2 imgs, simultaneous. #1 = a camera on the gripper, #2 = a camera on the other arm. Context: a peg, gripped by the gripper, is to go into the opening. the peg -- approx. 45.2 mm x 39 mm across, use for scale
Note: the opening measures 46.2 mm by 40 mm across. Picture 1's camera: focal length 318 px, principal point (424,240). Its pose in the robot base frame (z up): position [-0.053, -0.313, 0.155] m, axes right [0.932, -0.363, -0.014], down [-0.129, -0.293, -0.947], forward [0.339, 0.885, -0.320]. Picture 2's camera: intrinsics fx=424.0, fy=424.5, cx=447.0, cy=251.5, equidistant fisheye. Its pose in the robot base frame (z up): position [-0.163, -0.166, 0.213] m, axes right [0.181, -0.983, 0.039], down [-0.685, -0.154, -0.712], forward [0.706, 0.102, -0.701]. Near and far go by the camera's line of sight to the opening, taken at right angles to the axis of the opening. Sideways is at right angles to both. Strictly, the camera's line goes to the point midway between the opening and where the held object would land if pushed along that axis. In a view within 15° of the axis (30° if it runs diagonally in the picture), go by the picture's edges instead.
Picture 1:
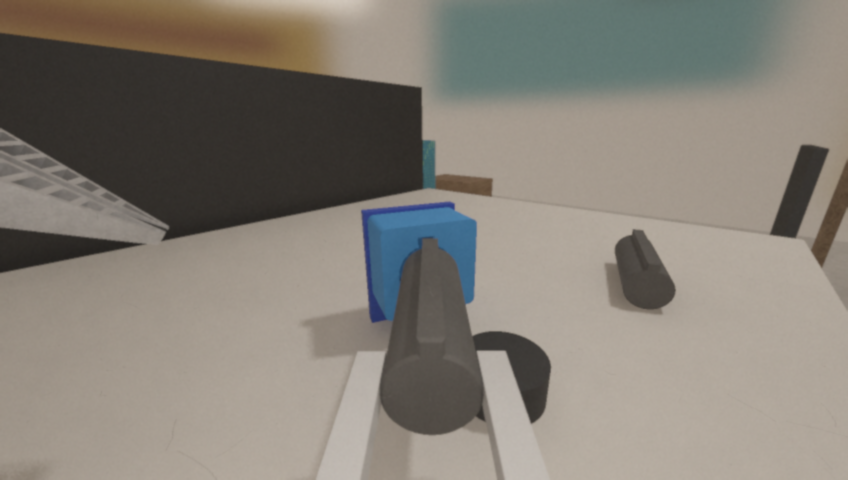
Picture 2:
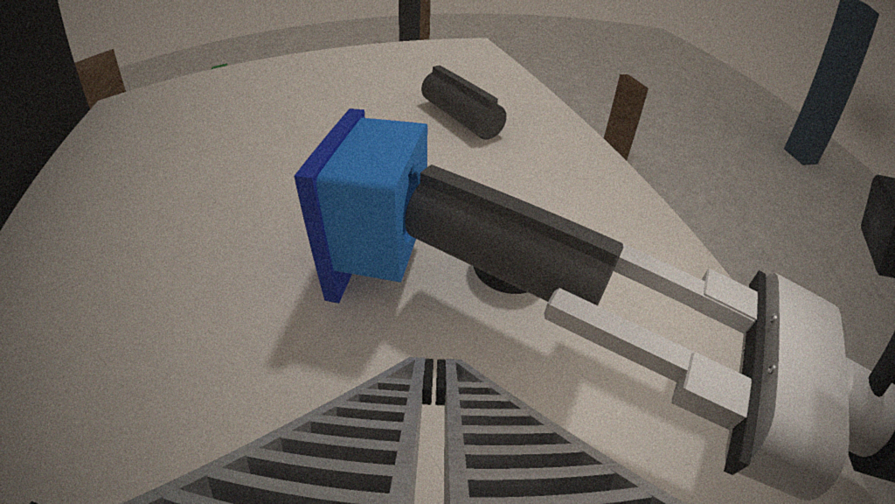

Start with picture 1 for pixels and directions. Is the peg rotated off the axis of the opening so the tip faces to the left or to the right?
right
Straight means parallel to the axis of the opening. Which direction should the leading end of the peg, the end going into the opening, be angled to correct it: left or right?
left
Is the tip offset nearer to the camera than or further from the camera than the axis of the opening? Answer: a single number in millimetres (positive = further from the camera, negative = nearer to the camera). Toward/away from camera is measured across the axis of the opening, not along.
-1.9
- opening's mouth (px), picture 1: (426,272)
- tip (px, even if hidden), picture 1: (430,272)
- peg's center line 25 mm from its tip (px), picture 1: (430,289)
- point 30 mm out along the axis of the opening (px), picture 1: (443,290)
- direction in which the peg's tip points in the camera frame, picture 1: [0.02, -0.32, 0.95]
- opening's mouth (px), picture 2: (412,207)
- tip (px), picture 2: (423,205)
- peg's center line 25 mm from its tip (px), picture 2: (461,221)
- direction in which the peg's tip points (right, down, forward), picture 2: [-0.84, -0.40, 0.36]
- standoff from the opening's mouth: 7.0 mm
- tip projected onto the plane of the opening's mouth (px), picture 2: (412,203)
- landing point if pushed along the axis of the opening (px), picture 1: (426,269)
